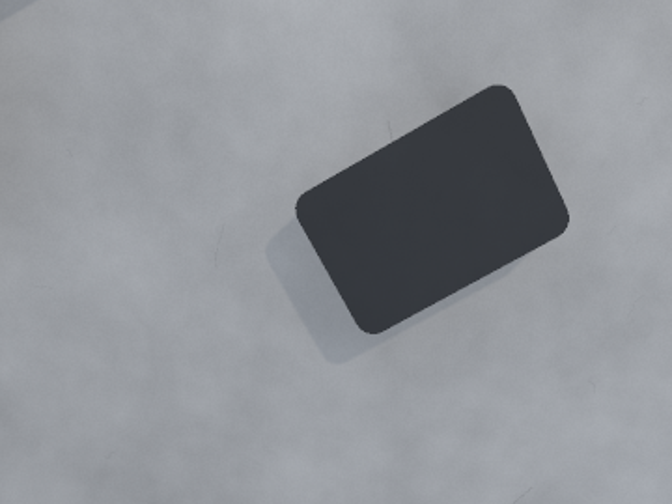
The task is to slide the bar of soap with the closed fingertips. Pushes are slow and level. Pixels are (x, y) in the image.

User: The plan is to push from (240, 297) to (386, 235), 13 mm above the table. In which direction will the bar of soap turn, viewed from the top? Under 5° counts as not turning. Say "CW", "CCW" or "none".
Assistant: none
